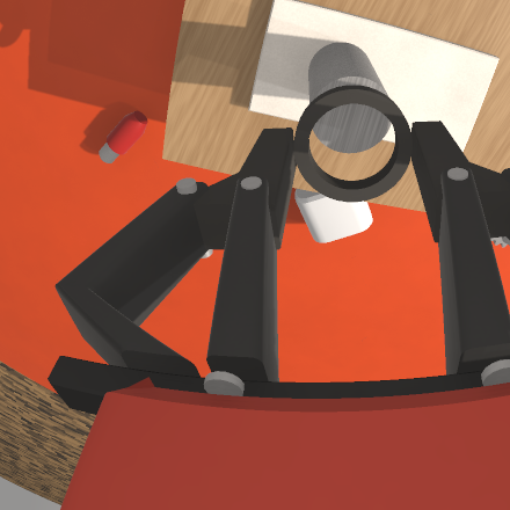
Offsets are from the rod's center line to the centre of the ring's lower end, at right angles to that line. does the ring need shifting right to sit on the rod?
yes
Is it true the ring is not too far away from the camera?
No
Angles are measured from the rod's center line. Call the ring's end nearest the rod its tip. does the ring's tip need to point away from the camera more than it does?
no
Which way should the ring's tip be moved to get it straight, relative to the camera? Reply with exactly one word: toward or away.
toward
